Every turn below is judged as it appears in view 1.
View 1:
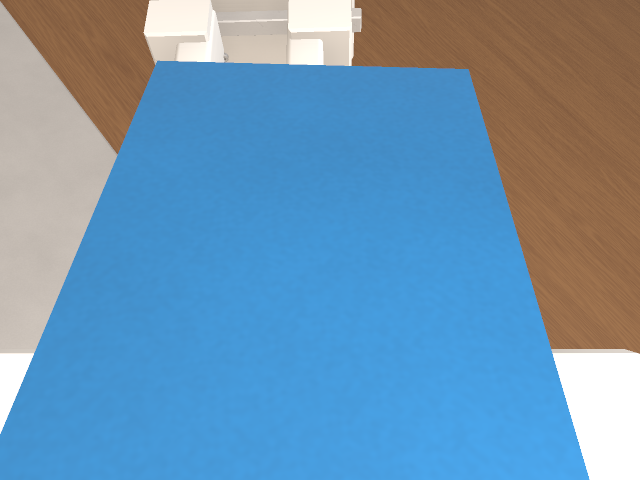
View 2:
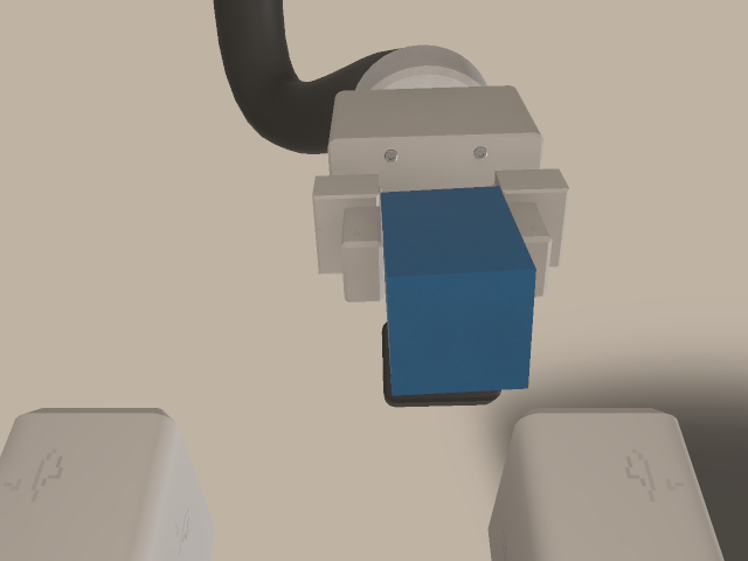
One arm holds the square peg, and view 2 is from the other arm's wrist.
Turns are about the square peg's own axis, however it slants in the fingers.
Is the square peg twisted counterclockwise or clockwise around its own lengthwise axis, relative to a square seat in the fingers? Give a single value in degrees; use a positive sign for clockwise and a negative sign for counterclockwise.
1
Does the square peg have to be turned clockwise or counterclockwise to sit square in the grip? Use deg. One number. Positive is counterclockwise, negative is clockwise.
1
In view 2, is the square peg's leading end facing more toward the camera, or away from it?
toward
